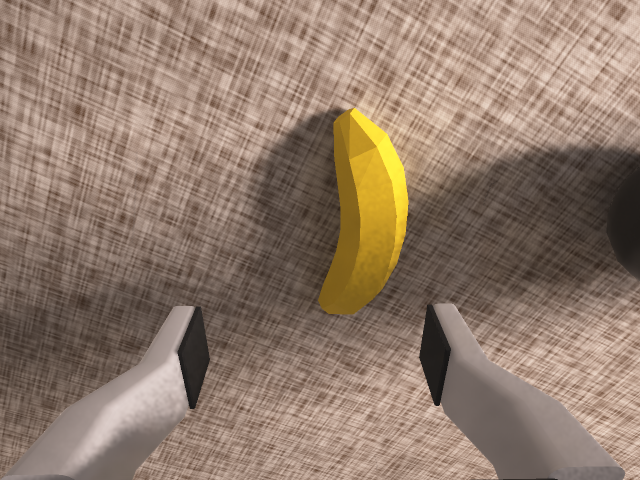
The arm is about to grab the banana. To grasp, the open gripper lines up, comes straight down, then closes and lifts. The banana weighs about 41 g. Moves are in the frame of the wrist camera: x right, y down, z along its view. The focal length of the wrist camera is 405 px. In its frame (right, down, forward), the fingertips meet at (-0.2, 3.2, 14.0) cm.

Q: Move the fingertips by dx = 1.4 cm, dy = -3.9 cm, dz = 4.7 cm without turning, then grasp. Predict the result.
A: It's held firmly, and lifts cleanly.
